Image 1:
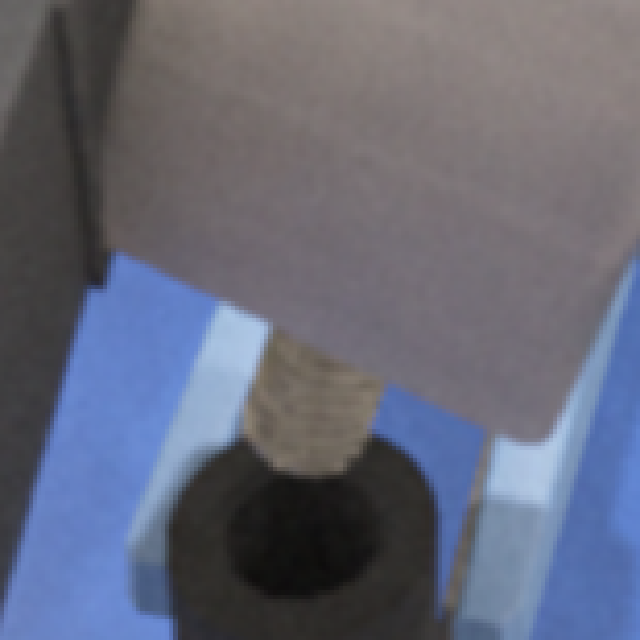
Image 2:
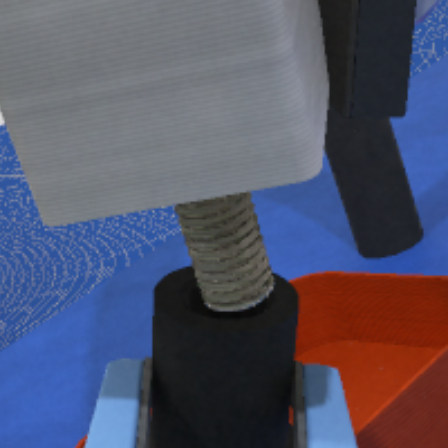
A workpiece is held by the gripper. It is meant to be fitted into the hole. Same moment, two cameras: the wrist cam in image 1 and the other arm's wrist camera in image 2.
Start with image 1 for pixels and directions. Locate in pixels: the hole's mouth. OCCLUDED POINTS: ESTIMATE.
(303, 523)

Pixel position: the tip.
(302, 424)

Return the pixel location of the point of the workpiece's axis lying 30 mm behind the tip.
(417, 111)

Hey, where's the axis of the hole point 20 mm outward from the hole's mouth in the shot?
(294, 310)

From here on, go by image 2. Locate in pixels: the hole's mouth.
(226, 295)

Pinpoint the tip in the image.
(239, 292)

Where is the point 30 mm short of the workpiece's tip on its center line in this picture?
(177, 81)

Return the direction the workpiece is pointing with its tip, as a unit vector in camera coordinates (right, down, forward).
[0.24, 0.77, 0.59]

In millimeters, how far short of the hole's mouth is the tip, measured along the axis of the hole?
4 mm

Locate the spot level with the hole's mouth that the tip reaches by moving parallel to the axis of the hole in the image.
(238, 316)

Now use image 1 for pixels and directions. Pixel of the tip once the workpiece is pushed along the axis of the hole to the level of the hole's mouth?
(304, 460)

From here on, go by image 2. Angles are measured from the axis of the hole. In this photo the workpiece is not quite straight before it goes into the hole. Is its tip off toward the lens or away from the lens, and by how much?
Away from the lens, 4°

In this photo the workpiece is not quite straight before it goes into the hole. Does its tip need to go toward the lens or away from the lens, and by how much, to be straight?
Toward the lens, 4°

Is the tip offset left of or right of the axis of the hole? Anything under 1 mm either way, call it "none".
right

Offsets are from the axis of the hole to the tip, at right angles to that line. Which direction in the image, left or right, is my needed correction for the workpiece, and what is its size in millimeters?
Left, 2 mm

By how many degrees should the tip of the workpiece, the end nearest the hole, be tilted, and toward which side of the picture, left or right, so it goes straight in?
17° to the left

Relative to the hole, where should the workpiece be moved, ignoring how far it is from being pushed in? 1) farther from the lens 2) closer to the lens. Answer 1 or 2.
1

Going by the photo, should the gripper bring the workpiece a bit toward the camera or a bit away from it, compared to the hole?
A bit away from the camera, 6 mm.

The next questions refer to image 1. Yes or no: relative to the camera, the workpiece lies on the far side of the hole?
Yes

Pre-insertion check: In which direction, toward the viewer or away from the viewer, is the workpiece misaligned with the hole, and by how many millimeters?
Away from the viewer, 6 mm
